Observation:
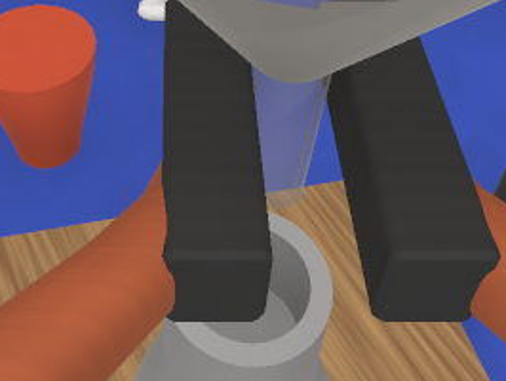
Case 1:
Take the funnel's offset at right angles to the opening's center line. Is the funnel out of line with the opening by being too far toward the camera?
No
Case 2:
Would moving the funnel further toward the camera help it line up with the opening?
Yes
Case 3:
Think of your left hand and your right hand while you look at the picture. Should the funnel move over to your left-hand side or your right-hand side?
It should move over to the left-hand side.
